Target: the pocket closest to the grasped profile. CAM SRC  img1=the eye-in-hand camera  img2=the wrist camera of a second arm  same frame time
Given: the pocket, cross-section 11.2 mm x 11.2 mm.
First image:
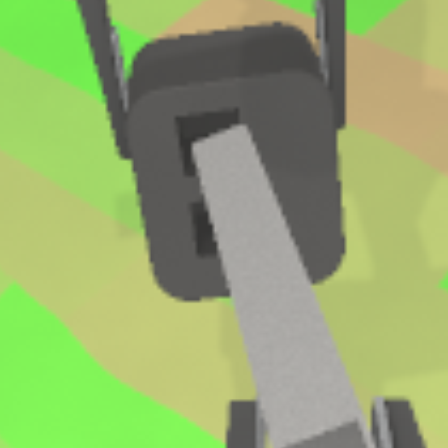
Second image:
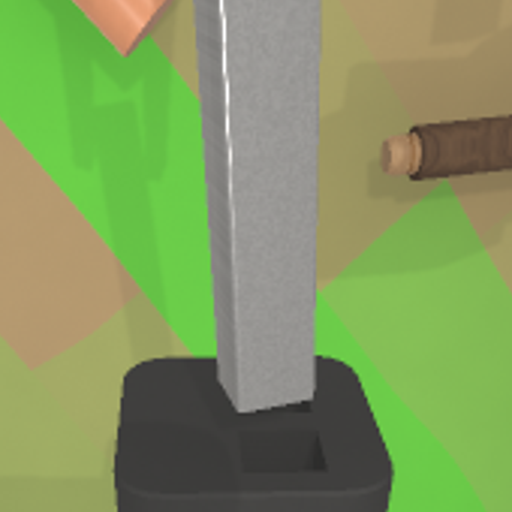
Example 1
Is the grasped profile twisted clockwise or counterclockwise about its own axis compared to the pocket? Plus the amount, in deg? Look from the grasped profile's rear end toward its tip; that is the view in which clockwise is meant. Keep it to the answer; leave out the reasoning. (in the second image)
counterclockwise, 13°
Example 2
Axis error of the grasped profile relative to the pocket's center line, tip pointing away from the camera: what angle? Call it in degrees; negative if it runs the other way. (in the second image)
2
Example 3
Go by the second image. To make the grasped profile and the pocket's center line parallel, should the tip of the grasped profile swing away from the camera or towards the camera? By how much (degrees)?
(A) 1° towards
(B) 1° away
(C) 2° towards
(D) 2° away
C
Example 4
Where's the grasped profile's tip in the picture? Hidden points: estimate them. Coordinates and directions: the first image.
[228, 160]
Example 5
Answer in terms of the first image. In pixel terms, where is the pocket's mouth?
[211, 143]
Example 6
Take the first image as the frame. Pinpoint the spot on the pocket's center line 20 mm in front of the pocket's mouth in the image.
[215, 187]
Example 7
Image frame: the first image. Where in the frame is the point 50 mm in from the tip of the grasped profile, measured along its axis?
[269, 282]
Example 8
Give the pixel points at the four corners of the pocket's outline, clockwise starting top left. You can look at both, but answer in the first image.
[175, 117], [237, 108], [245, 169], [185, 177]
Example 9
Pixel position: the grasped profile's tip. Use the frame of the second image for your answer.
[265, 387]
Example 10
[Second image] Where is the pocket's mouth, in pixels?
[281, 450]
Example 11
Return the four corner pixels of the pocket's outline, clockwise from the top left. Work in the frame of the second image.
[237, 430], [316, 429], [328, 471], [243, 473]
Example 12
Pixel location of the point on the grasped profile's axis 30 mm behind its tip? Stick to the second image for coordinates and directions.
[258, 128]
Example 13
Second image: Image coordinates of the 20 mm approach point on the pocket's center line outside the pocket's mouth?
[290, 305]
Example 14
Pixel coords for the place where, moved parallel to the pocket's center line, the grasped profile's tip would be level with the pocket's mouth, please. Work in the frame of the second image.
[262, 450]
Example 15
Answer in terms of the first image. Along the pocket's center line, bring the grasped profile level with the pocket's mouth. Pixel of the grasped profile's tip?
[225, 141]
